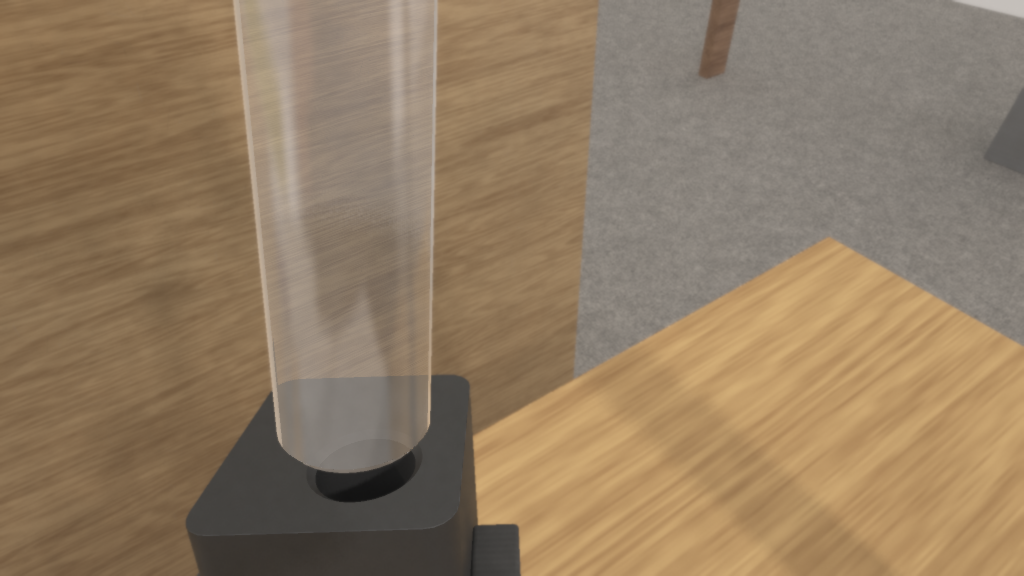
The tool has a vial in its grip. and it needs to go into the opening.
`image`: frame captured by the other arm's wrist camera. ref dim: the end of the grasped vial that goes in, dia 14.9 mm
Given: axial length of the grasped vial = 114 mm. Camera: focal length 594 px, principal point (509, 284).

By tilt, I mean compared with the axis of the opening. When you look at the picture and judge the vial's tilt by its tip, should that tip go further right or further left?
The tip should go further right.
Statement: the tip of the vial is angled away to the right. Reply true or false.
false
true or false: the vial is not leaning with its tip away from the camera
false
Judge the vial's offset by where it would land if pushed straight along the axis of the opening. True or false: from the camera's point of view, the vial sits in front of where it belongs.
True
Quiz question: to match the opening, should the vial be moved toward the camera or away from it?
Away from it
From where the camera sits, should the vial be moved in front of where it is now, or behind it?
behind
